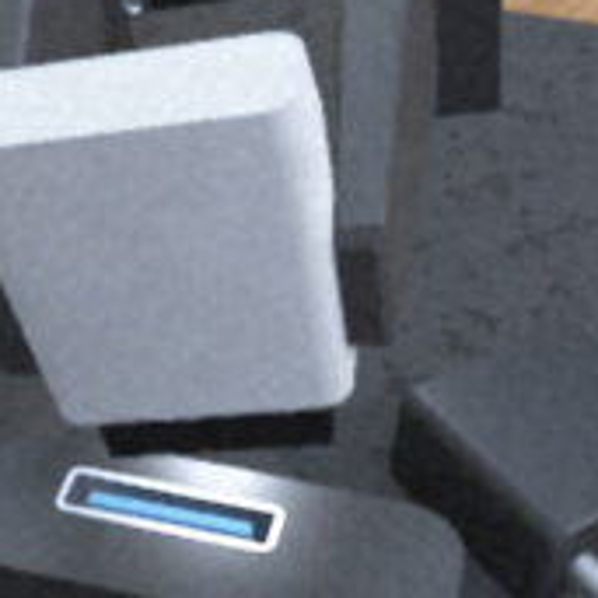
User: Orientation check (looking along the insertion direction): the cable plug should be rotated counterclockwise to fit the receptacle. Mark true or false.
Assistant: False
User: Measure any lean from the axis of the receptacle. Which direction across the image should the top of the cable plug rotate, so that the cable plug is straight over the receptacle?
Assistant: Right
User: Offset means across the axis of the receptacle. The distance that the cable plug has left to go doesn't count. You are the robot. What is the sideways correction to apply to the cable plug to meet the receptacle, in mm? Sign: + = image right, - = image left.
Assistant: -6.8 mm
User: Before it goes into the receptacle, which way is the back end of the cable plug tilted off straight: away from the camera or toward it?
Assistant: The back end is tilted 5° toward the camera.
